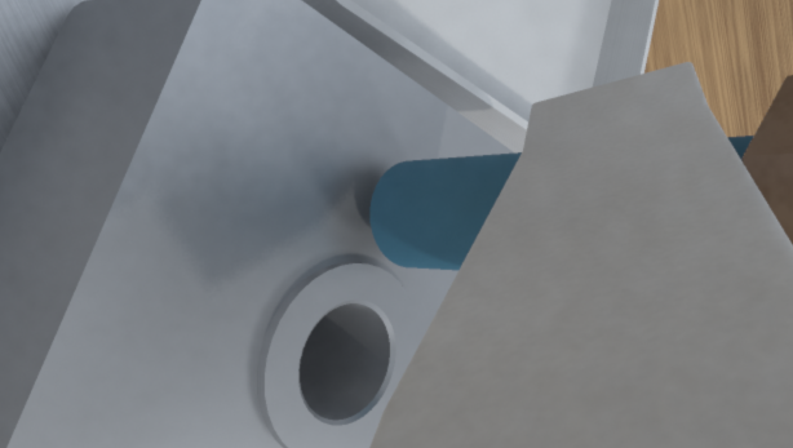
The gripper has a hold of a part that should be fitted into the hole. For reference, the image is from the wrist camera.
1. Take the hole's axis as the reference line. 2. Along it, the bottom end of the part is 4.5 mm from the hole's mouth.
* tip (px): (412, 214)
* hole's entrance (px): (350, 361)
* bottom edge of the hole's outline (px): (339, 421)
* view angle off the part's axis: 42°
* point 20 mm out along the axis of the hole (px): (425, 380)
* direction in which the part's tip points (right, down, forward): [-0.77, 0.04, 0.64]
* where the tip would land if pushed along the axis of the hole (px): (396, 212)
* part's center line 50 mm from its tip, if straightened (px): (635, 230)

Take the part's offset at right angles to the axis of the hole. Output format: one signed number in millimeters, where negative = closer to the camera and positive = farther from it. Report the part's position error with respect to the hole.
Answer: 4.7

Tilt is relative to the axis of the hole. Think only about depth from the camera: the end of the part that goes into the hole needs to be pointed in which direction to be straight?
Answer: Toward the camera

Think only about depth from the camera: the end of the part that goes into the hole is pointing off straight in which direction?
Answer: Away from the camera

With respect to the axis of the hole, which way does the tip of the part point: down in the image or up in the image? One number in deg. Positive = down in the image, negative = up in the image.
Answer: +3
